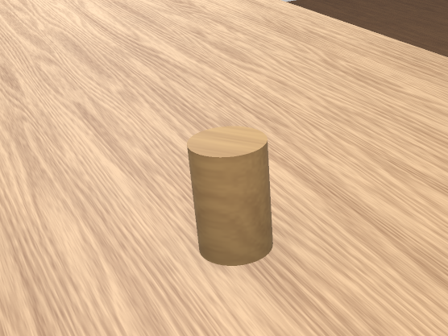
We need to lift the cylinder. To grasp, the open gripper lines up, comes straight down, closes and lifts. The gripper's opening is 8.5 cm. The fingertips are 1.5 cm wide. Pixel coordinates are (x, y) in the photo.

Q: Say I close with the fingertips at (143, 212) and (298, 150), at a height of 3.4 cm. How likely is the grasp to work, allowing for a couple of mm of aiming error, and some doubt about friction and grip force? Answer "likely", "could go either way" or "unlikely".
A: likely
